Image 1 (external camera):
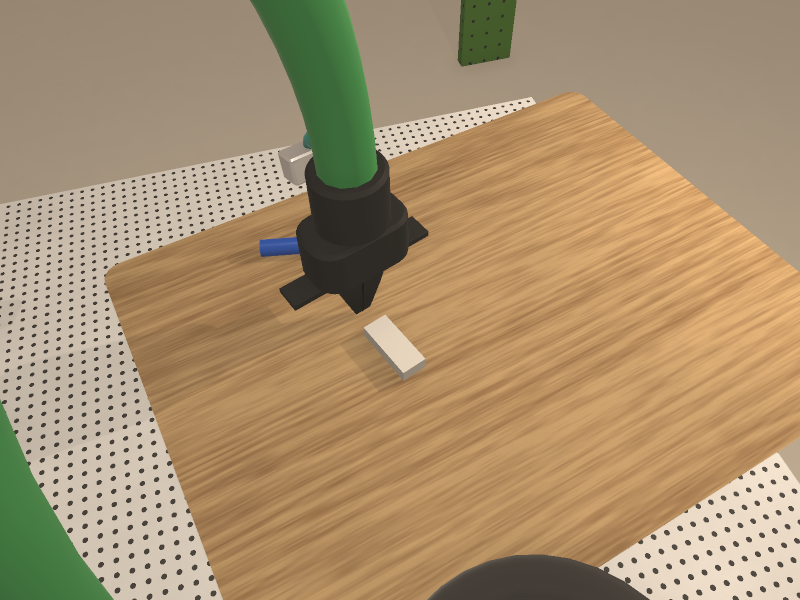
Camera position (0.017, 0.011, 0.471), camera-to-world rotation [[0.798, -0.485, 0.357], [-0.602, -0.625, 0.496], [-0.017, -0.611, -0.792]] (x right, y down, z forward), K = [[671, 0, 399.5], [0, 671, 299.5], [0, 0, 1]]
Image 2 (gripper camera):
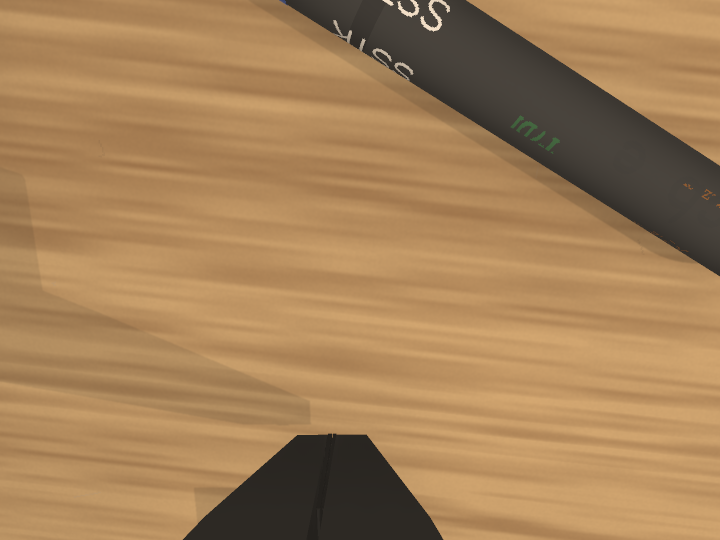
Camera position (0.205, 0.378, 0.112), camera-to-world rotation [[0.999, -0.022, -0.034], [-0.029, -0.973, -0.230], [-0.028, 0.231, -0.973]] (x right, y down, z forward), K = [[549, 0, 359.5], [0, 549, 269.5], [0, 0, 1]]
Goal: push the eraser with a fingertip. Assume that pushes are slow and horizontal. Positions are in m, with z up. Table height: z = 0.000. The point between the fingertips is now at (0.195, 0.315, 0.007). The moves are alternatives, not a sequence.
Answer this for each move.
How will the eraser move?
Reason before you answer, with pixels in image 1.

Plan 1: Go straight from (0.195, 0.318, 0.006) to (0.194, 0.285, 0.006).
Center of mass: (394, 346)
Path: (359, 307) to (381, 331)
The line of the push goes through the center of mass.
That leaves almost no lever to turn it.
Answer: It slides along with almost no turn.

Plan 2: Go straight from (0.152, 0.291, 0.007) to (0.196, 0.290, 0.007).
Center of mass: (394, 346)
Path: (335, 352) to (378, 326)
Looking along the push, its line passes 0.024 m left of the center of mass.
Pushing on the left turns it clockwise.
Answer: It slides, and turns clockwise by about 30° (seen from above).

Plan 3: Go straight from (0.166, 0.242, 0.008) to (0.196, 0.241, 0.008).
Center of mass: (394, 346)
Path: (384, 384) to (414, 364)
Looking along the push, its line passes 0.025 m right of the center of mass.
Pushing on the right turns it counterclockwise.
Answer: It slides, and turns counterclockwise by about 30° (seen from above).

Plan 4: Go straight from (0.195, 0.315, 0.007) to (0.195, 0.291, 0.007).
Center of mass: (394, 346)
Path: (361, 309) to (377, 326)
Looking along the push, its line passes 0.001 m left of the center of mass.
That leaves almost no lever to turn it.
Answer: It slides along with almost no turn.

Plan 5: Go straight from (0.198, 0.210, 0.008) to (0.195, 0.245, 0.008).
Center of mass: (394, 346)
Path: (440, 390) to (411, 362)
The line of the push goes through the center of mass.
That leaves almost no lever to turn it.
Answer: It slides along with almost no turn.

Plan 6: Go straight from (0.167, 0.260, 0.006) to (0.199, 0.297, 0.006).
Center of mass: (394, 346)
Path: (371, 369) to (376, 320)
Looking along the push, its line passes 0.017 m left of the center of mass.
Pushing on the left turns it clockwise.
Answer: It slides, and turns clockwise by about 30° (seen from above).
